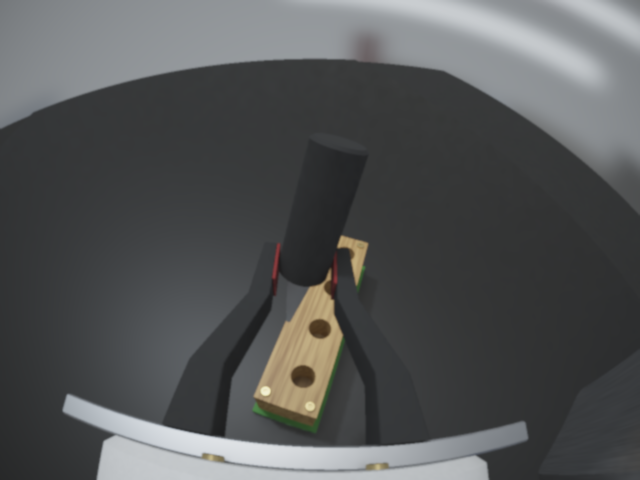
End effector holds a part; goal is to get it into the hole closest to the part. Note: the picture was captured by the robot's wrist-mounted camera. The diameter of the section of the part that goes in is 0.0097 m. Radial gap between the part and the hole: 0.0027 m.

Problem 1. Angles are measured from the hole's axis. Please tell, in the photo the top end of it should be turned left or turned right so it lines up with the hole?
left
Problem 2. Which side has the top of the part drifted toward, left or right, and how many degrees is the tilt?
Right, 10°
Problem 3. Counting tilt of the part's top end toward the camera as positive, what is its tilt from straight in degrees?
-16°
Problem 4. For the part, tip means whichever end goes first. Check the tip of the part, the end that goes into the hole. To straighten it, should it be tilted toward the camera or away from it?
Away from it
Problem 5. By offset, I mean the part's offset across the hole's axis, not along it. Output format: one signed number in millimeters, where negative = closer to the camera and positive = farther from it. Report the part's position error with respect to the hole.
-1
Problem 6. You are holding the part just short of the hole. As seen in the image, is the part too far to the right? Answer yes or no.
No
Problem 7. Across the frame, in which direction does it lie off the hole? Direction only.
left
